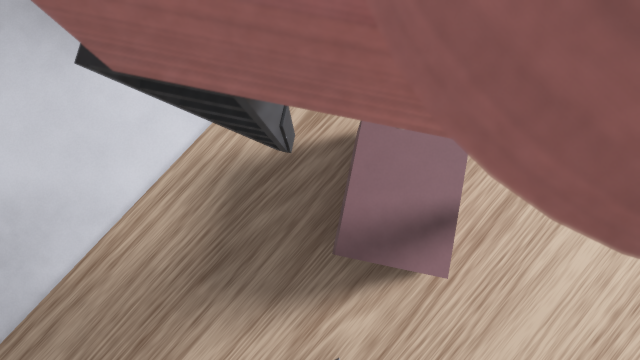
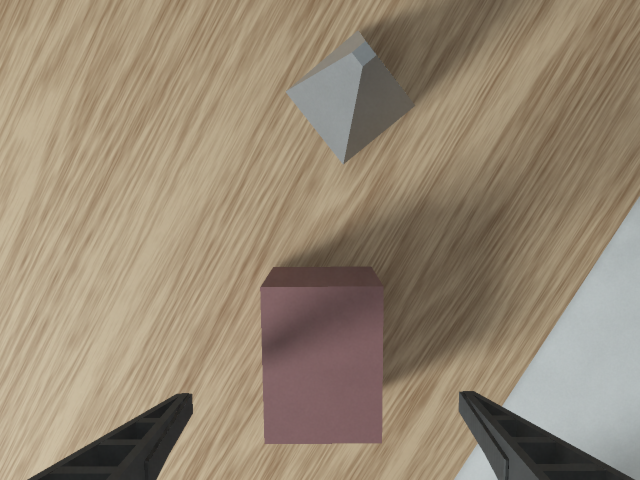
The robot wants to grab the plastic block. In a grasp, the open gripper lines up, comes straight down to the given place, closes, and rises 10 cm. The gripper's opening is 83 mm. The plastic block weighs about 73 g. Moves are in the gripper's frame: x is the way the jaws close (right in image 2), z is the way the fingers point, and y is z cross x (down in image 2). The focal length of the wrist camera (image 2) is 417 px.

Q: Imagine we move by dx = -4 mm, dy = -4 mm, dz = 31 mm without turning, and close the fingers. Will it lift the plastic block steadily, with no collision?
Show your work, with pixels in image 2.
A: Open fingertips: [206, 352] and [421, 350]
Their height above the table: 16 mm
Way in: clear.
The fingers overlap it by 19 mm from their tips.
Width at the pads: 40 mm
Once gripped, the pads press on it head-on.
Weight: about 73 g
Center of mass: [322, 347], 2 mm horizontally from the middle of where it's gripped
The pads can hold that.
Answer: Yes

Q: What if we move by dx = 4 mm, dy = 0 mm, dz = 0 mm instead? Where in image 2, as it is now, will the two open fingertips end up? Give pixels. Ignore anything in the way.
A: [205, 402] and [471, 401]
